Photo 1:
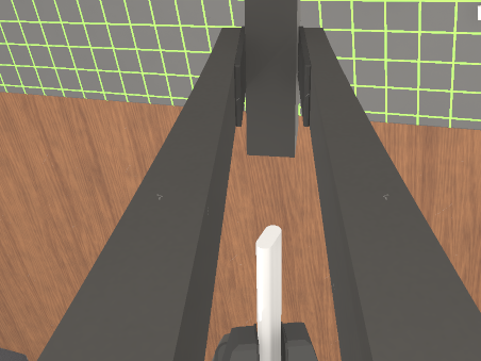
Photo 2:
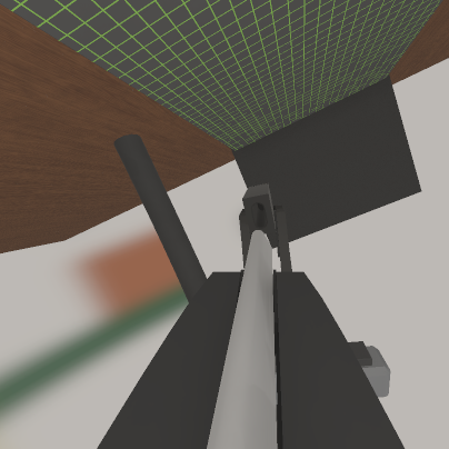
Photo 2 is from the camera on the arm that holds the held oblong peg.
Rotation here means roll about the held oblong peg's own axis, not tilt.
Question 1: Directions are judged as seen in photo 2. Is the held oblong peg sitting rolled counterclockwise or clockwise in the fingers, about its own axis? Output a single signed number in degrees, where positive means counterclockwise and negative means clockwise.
+28.9

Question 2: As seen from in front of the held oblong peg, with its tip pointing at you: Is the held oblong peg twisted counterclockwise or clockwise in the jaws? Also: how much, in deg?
28.9° clockwise
